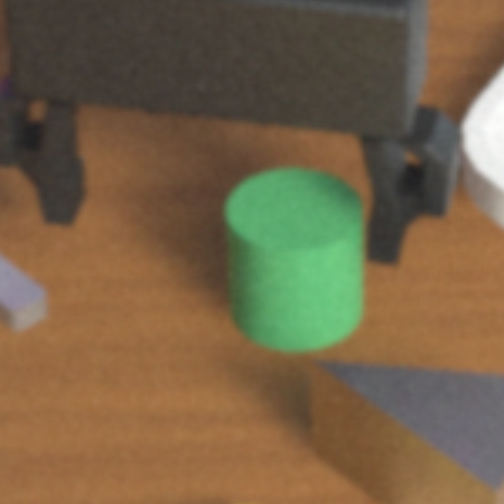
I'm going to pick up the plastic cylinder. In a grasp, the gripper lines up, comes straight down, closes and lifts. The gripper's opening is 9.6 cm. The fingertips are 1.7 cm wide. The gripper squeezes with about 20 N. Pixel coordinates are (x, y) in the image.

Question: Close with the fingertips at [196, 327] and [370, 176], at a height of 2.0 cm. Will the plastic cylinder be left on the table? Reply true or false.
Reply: false
